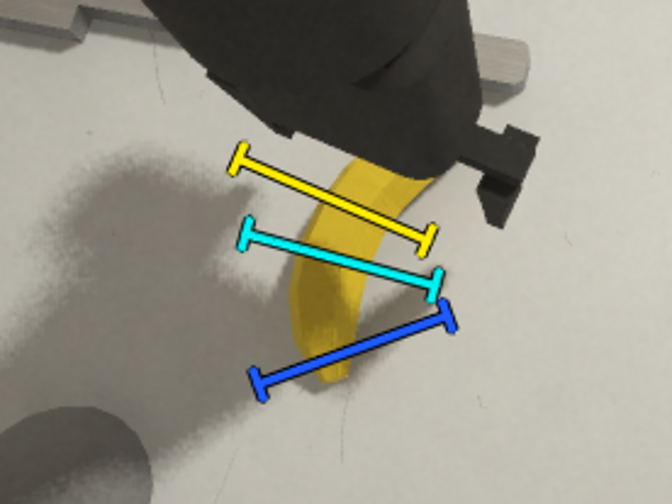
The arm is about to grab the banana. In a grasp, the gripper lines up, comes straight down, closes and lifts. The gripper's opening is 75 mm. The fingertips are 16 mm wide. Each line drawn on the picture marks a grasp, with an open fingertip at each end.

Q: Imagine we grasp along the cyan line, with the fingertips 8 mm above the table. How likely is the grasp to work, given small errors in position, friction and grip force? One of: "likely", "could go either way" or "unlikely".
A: likely
